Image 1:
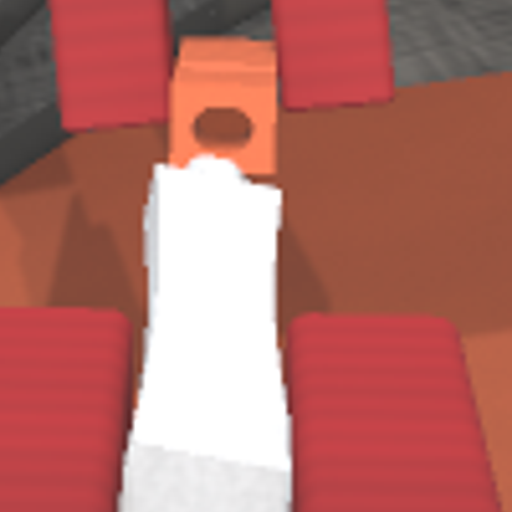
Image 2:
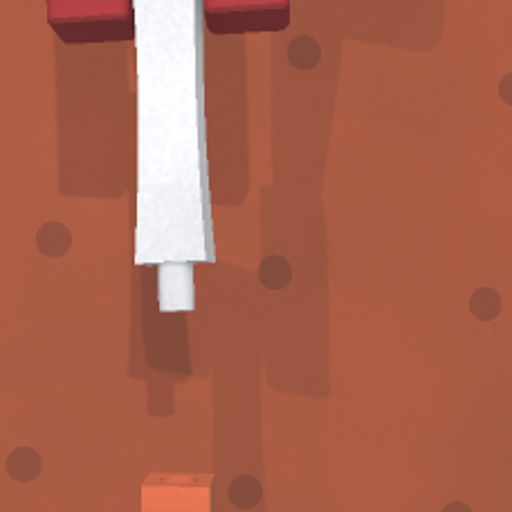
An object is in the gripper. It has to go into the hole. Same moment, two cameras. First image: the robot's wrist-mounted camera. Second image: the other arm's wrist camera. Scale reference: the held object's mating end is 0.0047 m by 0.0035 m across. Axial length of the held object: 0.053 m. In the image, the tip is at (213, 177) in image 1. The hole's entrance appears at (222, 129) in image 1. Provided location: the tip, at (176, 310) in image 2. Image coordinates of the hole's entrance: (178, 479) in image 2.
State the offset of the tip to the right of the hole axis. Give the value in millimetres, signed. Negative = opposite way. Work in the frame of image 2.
-0.1

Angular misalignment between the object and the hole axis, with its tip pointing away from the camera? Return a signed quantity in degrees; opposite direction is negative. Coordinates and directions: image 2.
-5

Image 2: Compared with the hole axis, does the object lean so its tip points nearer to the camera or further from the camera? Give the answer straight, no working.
nearer

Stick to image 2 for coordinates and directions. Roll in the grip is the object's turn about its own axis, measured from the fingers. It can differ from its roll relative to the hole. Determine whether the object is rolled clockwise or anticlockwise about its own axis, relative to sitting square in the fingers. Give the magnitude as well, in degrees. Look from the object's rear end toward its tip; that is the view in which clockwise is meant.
11° clockwise

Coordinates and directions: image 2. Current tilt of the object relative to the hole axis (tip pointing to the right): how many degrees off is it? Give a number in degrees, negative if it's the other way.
1

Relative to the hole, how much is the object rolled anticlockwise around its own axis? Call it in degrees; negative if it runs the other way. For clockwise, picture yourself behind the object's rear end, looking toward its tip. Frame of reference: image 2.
-11

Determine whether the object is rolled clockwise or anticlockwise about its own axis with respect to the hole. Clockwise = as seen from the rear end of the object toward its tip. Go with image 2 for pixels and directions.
clockwise

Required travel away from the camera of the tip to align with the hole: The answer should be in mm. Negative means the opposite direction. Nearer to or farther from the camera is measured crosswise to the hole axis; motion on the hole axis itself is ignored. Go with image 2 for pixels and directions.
1.5

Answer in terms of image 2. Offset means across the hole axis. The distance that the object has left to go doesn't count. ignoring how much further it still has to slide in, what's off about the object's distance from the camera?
it's too close
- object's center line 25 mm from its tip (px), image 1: (210, 300)
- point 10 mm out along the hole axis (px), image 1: (219, 155)
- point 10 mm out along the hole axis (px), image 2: (178, 408)
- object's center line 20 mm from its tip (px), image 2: (172, 158)
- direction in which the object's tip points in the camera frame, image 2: [0.03, 1.00, 0.07]
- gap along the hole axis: 23.5 mm
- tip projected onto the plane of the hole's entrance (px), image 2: (178, 482)
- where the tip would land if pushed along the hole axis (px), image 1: (222, 112)

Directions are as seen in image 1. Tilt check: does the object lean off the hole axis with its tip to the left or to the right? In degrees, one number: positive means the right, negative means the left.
-1

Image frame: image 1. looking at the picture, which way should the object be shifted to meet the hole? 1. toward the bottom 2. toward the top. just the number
1

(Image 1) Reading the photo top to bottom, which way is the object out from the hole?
Toward the top
